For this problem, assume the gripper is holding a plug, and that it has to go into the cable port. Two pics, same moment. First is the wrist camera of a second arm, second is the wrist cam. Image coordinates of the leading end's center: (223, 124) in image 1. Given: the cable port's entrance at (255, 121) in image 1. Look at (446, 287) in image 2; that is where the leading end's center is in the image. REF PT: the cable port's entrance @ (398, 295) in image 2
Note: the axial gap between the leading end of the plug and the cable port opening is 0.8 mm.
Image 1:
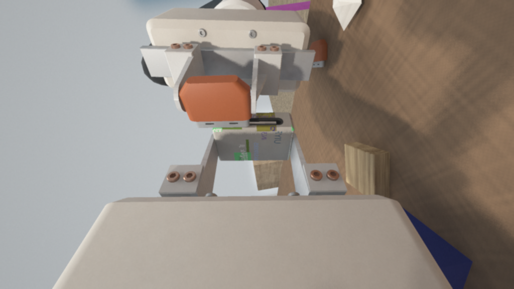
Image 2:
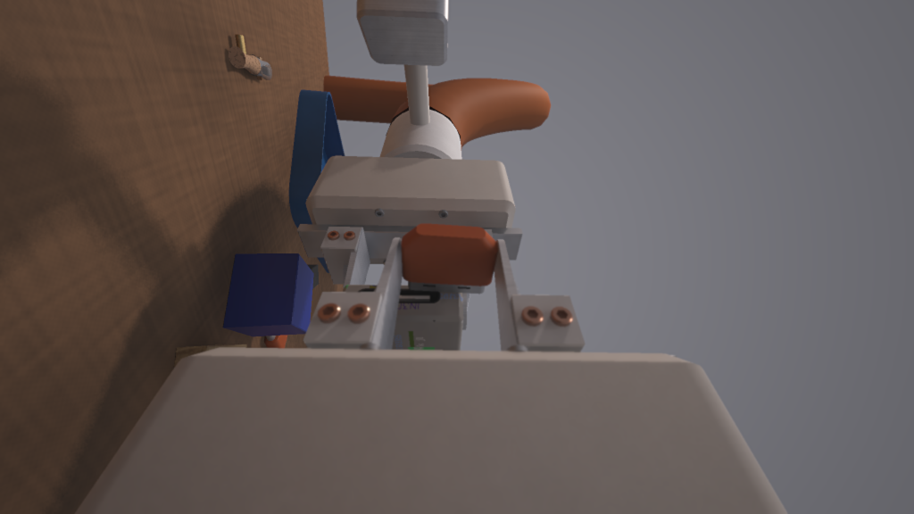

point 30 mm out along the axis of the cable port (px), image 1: (255, 75)
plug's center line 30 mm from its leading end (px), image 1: (212, 79)
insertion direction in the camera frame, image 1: [0.01, 0.71, 0.71]
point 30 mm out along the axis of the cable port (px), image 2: (391, 241)
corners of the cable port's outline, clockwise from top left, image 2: (360, 290), (437, 290), (437, 301), (357, 301)
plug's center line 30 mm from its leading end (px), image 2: (451, 231)
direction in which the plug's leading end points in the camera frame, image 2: [-0.08, 0.76, 0.65]
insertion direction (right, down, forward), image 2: [-0.04, 0.72, 0.69]
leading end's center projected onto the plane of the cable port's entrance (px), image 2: (446, 289)
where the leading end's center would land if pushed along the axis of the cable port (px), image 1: (223, 125)
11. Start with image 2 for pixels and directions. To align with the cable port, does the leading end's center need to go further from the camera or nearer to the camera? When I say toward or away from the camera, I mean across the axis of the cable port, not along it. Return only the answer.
nearer
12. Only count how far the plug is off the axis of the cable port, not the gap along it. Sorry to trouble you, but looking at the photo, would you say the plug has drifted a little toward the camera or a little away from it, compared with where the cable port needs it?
away
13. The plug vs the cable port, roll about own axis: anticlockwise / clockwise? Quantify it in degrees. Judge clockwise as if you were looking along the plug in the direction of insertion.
clockwise, 2 degrees
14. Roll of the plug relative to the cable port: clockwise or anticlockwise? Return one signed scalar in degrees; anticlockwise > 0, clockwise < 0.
-2
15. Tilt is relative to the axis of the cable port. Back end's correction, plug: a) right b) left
b
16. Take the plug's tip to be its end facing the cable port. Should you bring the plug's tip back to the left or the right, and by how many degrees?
The right, 2°
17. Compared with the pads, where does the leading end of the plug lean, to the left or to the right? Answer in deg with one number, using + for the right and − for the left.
-4
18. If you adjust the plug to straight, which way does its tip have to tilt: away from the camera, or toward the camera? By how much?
Away from the camera, 3 degrees
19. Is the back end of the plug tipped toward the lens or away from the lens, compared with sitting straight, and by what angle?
Away from the lens, 3°
